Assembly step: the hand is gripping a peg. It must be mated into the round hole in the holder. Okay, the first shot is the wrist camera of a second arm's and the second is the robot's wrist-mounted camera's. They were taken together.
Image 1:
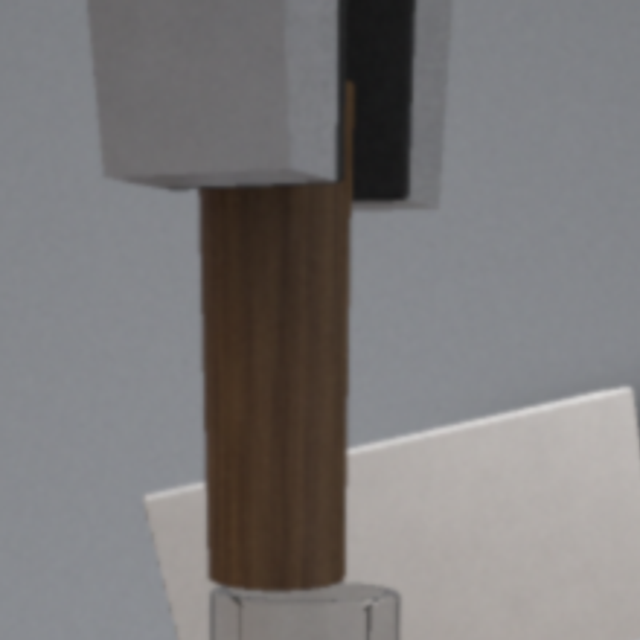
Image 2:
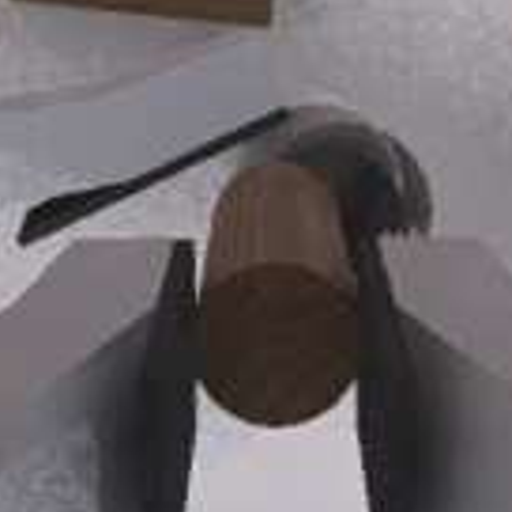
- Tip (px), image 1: (276, 576)
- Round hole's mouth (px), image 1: (305, 590)
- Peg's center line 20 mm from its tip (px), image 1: (276, 386)
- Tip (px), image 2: (275, 223)
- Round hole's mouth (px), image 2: (342, 215)
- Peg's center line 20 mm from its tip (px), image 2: (276, 266)
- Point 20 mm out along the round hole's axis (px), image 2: (370, 248)
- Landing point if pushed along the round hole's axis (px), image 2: (273, 219)
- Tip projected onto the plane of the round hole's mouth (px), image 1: (276, 597)
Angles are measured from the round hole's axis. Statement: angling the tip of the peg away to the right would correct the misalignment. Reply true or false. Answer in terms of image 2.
false
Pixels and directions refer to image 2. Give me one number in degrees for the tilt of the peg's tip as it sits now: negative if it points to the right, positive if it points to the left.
-6°
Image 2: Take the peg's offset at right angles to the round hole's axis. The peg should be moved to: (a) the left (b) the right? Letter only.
b
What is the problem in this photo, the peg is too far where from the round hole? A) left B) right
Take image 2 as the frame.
A
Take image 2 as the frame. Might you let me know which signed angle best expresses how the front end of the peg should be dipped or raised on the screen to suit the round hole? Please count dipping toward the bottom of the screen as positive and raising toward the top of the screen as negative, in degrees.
+2°
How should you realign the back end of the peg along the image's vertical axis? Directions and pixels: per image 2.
Tilt it up
